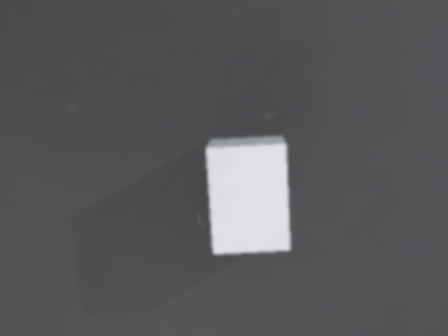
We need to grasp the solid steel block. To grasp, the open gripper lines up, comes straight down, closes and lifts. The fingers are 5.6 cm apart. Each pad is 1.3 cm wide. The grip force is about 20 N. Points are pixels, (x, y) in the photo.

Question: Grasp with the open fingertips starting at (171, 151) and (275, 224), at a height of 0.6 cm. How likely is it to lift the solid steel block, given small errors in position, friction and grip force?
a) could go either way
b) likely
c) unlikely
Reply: c
